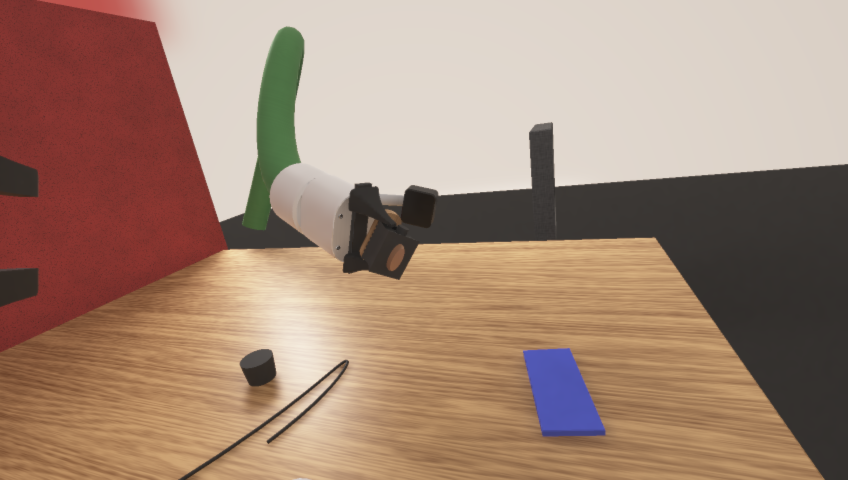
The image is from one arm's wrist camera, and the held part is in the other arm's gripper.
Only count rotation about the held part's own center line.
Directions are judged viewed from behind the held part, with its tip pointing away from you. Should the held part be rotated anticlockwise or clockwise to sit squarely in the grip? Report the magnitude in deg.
Clockwise, 20 degrees
